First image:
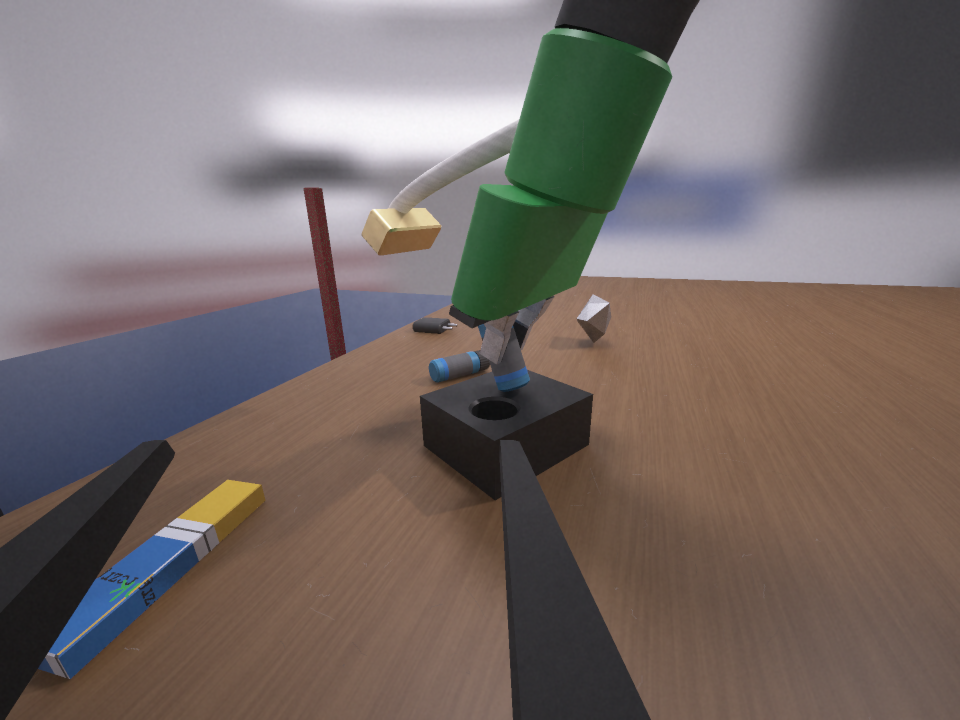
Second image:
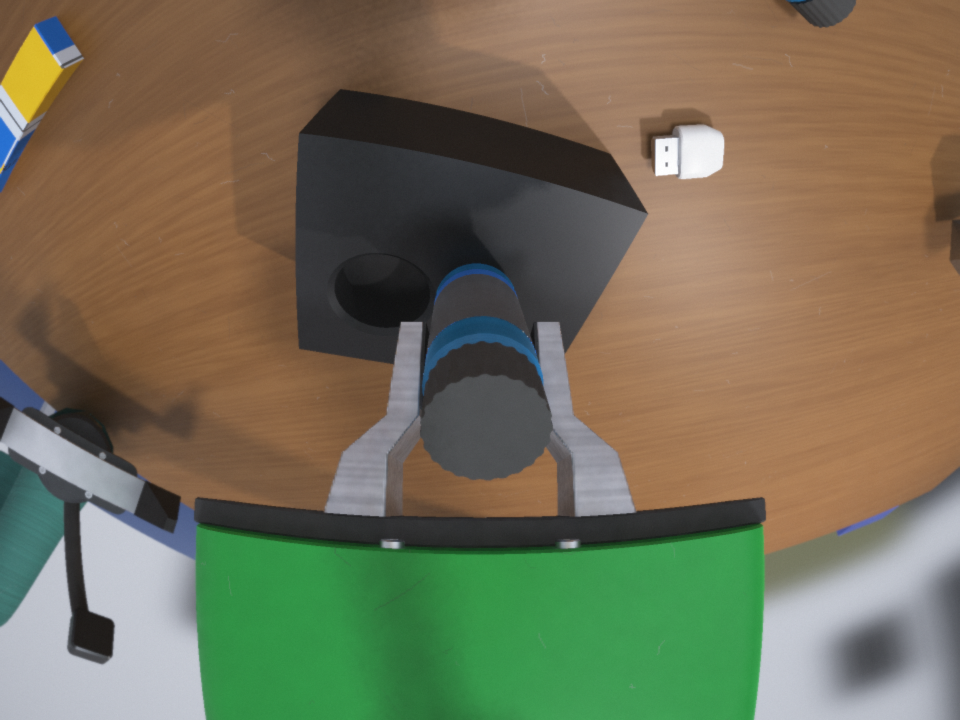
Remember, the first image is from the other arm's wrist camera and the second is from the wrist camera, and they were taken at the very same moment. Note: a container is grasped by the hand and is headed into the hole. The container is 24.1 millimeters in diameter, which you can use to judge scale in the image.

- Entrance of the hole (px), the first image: x=494, y=407
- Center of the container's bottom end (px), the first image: x=514, y=386
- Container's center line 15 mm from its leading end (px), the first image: x=508, y=367
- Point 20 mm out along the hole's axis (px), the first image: x=494, y=380
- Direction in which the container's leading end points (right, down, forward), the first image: [0.31, 0.95, 0.10]
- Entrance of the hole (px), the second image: x=380, y=297
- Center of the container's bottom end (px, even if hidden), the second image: x=475, y=300
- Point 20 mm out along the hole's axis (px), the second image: x=371, y=345
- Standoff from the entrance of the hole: 3.8 mm
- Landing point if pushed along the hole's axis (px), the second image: x=475, y=292
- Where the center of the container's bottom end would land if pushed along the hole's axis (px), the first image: x=514, y=391
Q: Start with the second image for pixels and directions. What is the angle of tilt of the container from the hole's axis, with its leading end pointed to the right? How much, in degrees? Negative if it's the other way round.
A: +2
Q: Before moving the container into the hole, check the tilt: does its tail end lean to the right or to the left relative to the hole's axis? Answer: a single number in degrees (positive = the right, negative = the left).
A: -2
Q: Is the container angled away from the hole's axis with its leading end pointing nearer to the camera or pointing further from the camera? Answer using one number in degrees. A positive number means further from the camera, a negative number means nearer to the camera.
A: +22
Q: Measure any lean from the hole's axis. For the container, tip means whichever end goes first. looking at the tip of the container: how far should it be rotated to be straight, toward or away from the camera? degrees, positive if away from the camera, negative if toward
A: -22°
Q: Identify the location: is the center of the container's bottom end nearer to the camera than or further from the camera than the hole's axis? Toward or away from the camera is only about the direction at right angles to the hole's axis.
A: Nearer
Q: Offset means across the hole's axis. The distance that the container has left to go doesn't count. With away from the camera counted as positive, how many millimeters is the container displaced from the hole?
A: -6.0 mm
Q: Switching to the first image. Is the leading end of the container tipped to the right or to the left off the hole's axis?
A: Right
